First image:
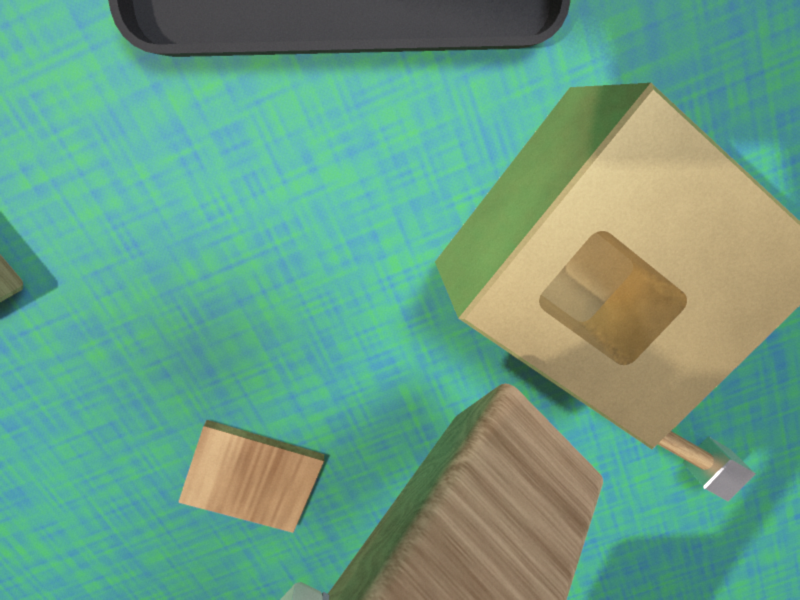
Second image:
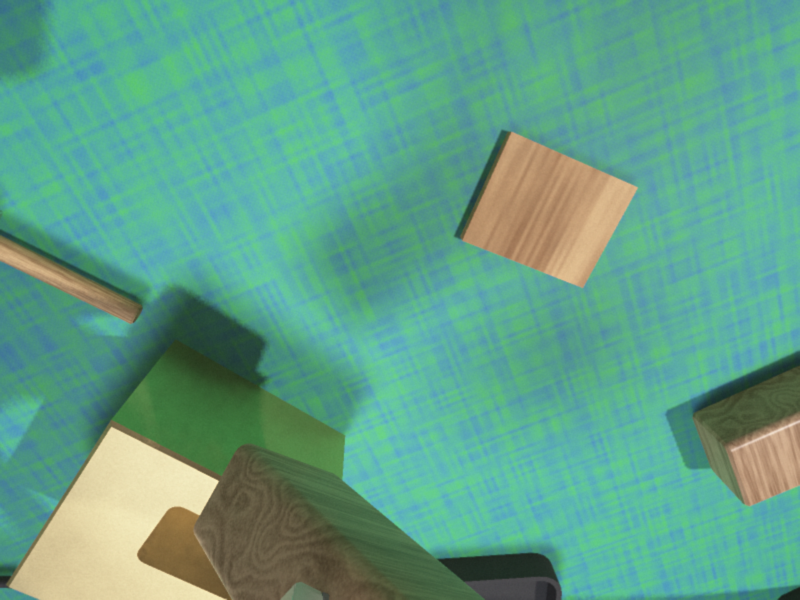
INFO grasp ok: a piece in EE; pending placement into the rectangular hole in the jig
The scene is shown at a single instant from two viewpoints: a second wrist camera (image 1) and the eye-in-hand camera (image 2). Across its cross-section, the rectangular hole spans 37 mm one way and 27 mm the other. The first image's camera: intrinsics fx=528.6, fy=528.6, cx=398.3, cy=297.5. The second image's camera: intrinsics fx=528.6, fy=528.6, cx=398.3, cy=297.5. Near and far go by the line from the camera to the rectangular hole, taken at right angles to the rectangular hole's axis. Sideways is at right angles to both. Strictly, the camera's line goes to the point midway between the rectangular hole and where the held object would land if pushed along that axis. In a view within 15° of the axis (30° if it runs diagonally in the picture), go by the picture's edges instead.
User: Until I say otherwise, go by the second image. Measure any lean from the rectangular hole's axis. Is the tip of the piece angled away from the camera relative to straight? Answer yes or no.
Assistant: yes
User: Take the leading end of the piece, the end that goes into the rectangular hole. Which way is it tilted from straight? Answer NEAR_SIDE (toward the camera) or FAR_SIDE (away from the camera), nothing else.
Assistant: FAR_SIDE
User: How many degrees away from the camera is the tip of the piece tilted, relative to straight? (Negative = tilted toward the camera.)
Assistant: 20°
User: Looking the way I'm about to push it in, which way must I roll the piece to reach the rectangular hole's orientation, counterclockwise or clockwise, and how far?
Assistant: Counterclockwise, 2°.
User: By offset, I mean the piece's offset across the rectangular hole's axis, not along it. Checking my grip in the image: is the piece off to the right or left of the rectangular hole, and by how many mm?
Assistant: Right, 13.8 mm
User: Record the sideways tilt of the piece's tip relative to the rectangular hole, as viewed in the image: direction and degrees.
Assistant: Left, 29°
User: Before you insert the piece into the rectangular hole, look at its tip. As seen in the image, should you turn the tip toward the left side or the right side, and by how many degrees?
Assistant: The right side, 29 degrees
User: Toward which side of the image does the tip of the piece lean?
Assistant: Left
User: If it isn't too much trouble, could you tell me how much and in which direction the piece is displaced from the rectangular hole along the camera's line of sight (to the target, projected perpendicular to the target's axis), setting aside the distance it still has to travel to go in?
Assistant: 42.1 mm toward the camera
